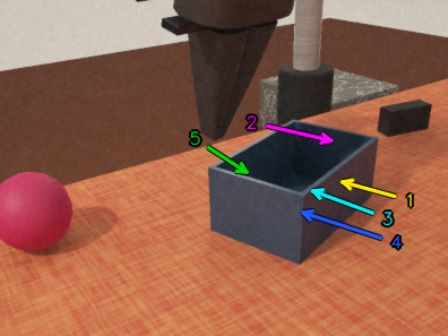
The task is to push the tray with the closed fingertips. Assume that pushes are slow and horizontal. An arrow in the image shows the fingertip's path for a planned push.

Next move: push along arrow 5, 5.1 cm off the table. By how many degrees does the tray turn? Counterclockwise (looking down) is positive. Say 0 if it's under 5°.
21
